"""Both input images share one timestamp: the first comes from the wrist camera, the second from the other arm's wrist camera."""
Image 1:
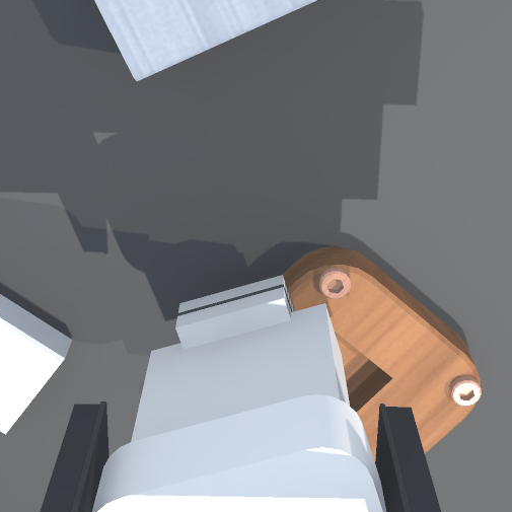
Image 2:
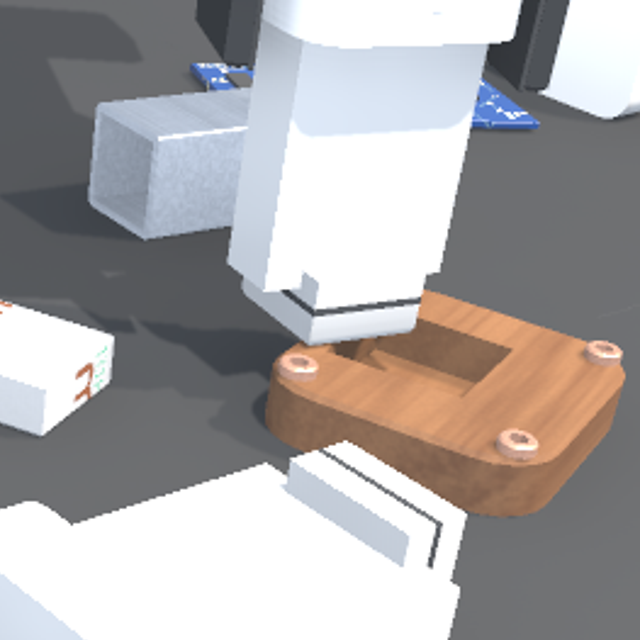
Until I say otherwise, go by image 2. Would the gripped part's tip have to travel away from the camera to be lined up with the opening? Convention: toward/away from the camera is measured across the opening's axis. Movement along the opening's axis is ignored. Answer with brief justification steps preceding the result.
Image 2: tip at (326, 313), opening at (421, 350)
Image 1: tip at (247, 332), opening at (310, 382)
Let g be the gap along the axis, d the offset away from image 2's camera, and s the offset to the right in image 2
s ≈ -16.3 mm
In image 2 it looks 2.8 mm out along the axis: 0.92 g + 0.4 d + 0.01 s = 2.8
In image 1 it looks -10.8 mm out along the axis: 0.53 g - 0.75 d + 0.4 s = -10.8
Solving: g = 0.6 mm, d = 6.1 mm
So: No
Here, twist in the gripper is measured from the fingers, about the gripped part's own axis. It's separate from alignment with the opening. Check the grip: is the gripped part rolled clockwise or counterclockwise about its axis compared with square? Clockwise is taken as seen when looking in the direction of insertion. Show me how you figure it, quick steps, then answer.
Across its tip, its midline runs from (276, 319) to (375, 307)
Square in the fingers, that would run from (269, 311) to (383, 315)
So it's rolled about 18° counterclockwise
So: Counterclockwise
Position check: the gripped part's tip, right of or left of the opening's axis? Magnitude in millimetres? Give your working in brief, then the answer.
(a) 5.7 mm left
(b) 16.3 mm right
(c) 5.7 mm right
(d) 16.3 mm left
Tip at (326, 313), opening at (421, 350)
Gap along the axis ≈ 0.6 mm
Pushed straight in, it lands at (326, 316)
Its miss has a component of 100.1 px left
Scale that way ≈ 6.14 px/mm
Offset = 100.1 / 6.14 = 16.3 mm
So: d
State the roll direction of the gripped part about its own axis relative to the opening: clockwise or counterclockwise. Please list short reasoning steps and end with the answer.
Across its tip, its midline runs from (276, 319) to (375, 307)
Matched to the opening, that would run from (300, 331) to (351, 295)
So it's rolled about 31° clockwise
So: Clockwise
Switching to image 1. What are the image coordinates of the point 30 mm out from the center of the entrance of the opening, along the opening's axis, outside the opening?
(319, 477)
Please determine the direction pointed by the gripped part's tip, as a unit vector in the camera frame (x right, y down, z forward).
[-0.01, -0.34, 0.94]
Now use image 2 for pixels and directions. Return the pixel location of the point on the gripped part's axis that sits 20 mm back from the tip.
(347, 195)
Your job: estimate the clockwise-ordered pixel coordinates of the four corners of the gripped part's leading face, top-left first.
(245, 294), (342, 283), (409, 332), (309, 345)
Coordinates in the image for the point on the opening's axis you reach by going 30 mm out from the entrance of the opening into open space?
(460, 168)
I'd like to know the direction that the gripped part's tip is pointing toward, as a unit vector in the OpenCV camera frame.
[-0.13, 0.80, 0.58]
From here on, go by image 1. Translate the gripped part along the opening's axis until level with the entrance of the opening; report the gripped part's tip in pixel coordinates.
(247, 330)
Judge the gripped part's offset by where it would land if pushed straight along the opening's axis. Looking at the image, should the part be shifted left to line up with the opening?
No
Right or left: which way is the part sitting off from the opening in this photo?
left
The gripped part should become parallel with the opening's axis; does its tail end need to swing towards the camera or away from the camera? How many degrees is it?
0 degrees
